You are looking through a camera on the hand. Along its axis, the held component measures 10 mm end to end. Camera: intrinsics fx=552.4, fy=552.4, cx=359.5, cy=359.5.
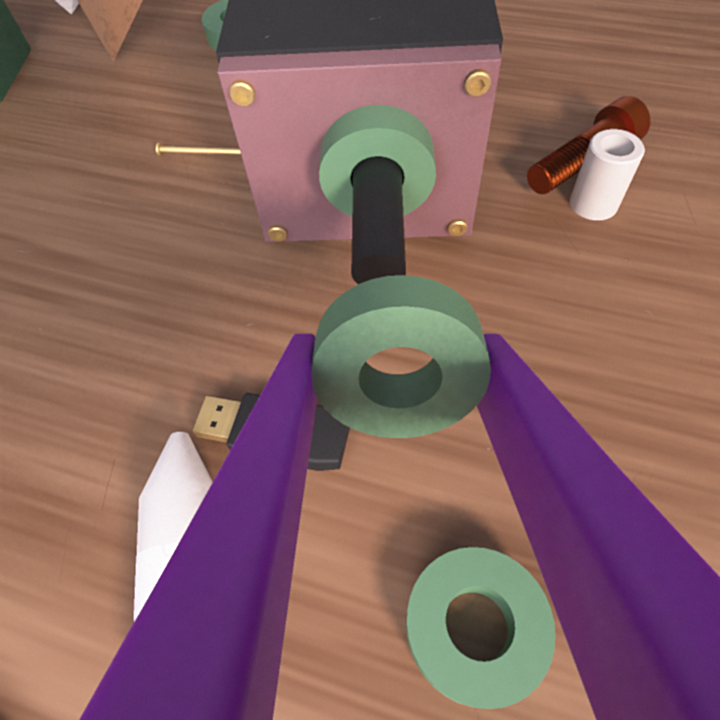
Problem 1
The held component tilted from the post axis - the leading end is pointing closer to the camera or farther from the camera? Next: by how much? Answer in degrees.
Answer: 18° farther
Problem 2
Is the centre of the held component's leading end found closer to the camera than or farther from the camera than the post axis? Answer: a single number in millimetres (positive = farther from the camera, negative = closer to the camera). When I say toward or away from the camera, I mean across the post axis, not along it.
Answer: -16
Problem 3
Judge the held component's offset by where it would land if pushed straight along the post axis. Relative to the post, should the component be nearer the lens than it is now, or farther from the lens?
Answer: Farther
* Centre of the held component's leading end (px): (398, 345)
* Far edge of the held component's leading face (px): (399, 403)
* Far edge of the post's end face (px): (379, 290)
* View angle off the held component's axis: 40°
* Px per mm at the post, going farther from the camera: 2.5
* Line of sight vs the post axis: 50°
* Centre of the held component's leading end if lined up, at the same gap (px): (380, 382)
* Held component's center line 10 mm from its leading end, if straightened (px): (399, 388)
